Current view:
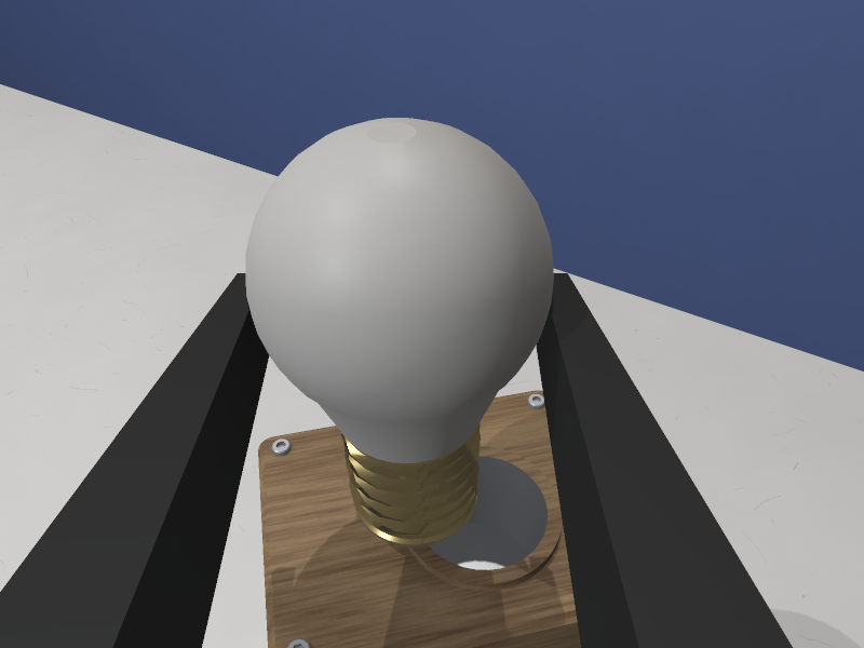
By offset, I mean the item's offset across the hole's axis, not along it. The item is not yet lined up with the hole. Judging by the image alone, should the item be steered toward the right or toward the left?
Toward the right
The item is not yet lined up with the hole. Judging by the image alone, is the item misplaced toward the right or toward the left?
Toward the left
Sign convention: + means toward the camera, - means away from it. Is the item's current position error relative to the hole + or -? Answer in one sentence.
The error is -.
